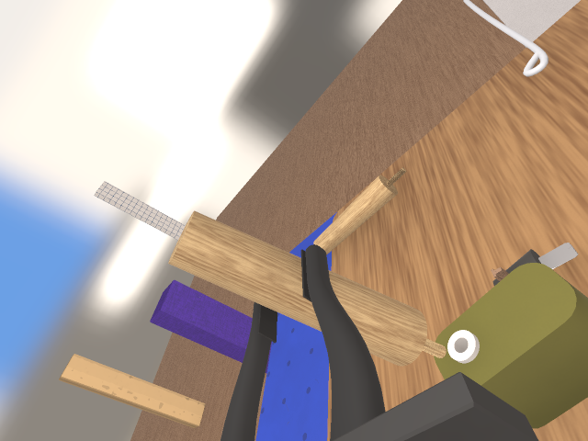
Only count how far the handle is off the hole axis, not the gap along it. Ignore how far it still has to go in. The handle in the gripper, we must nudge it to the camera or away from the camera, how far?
To the camera, 4.7 mm.
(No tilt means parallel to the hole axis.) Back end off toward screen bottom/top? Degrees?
Toward screen bottom, 5°
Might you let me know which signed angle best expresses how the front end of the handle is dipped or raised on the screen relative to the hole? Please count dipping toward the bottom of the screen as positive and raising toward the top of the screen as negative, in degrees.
-5°
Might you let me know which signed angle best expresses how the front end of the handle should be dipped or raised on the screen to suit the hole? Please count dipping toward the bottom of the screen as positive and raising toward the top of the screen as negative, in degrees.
+5°
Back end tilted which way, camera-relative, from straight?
Away from the camera.
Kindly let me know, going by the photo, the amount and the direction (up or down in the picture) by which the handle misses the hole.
Down, 7.2 mm
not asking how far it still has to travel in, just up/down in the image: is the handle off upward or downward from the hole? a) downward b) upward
a
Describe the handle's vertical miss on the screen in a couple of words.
Too far down
